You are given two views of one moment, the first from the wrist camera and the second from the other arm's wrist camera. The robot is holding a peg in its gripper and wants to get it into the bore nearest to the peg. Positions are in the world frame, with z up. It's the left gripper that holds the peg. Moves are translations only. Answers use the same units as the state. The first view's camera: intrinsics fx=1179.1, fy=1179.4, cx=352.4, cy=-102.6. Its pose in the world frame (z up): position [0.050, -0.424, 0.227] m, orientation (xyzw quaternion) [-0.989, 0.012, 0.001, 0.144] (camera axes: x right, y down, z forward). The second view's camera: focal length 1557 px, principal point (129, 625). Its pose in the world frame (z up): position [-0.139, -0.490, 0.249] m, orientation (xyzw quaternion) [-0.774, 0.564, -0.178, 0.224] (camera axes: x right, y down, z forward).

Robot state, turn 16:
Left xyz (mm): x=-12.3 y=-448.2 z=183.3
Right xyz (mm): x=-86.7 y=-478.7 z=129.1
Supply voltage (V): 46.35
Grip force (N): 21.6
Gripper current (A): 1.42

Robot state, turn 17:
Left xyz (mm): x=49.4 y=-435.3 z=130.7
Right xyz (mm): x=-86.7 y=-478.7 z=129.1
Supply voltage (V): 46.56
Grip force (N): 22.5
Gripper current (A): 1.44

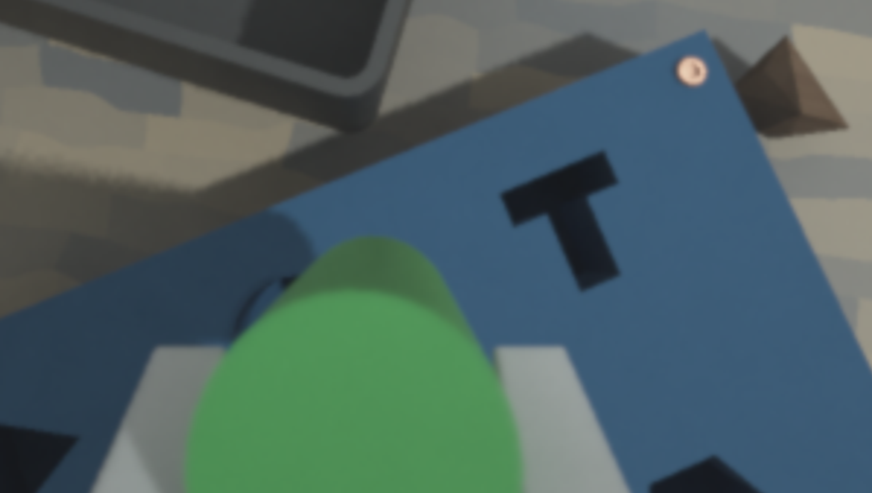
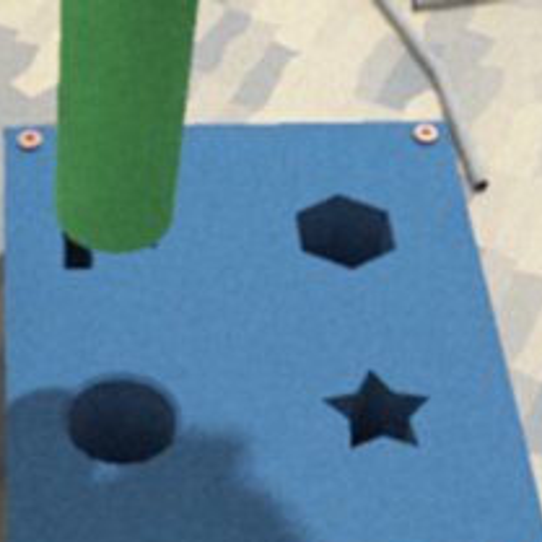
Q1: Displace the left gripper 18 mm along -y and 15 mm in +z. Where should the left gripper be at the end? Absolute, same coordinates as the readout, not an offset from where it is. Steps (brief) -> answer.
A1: Now at x=49.4 y=-435.3 z=130.7
Move by x=0.0 y=-18.0 z=15.0
x: 49.4 + 0.0 = 49.4
y: -435.3 - 18.0 = -453.3
z: 130.7 + 15.0 = 145.7
=> x=49.4 y=-453.3 z=145.7

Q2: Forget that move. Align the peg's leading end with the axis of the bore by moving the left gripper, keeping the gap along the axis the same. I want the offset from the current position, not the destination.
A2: x=-11.5 y=-5.7 z=0.0
